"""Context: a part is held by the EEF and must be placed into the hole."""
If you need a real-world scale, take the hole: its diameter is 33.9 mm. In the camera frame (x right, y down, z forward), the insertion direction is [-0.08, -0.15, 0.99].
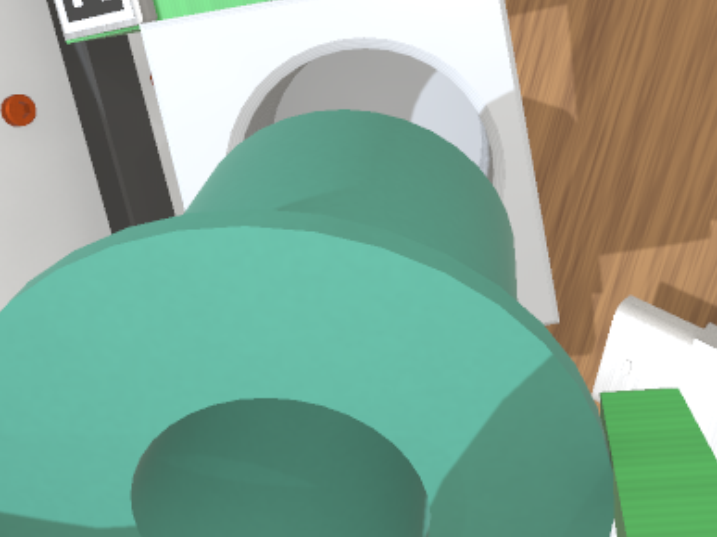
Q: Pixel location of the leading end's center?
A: (354, 257)
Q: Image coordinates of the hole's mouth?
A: (367, 177)
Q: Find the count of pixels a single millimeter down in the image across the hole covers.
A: 7.4
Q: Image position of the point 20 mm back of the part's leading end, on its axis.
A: (315, 393)
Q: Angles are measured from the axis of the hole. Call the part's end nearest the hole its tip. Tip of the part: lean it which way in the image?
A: Left
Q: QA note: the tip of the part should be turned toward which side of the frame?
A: Left
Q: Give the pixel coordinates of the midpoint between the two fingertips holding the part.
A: (303, 433)
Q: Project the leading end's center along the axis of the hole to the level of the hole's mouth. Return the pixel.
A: (370, 199)
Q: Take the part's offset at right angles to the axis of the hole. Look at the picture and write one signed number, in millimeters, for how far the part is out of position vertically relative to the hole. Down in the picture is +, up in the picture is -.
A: +3.1 mm
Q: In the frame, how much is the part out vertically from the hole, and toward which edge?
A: 3.1 mm, toward the bottom edge
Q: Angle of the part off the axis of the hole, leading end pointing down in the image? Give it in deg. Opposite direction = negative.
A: -14
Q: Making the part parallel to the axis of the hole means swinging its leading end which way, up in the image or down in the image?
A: Down
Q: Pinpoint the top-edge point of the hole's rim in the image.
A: (364, 49)
